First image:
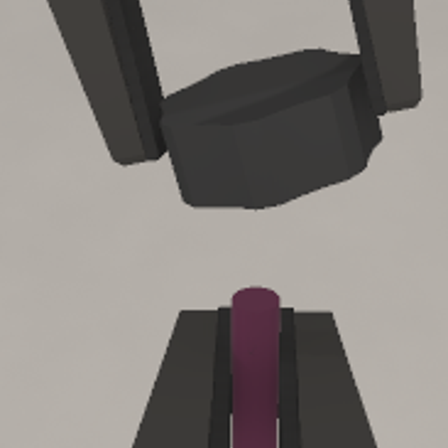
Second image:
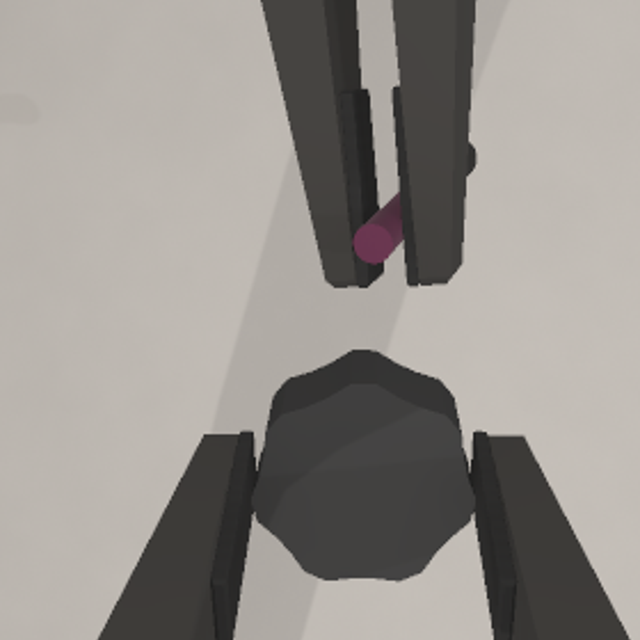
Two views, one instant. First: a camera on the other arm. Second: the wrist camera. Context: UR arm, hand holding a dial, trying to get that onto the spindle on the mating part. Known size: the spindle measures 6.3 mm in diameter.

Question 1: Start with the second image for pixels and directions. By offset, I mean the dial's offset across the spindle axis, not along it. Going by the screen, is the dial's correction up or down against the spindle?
The correction is up on the screen.

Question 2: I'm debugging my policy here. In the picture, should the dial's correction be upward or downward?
Upward

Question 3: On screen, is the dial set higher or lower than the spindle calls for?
lower

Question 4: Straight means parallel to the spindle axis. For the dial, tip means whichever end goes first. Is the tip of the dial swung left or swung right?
It's swung left.
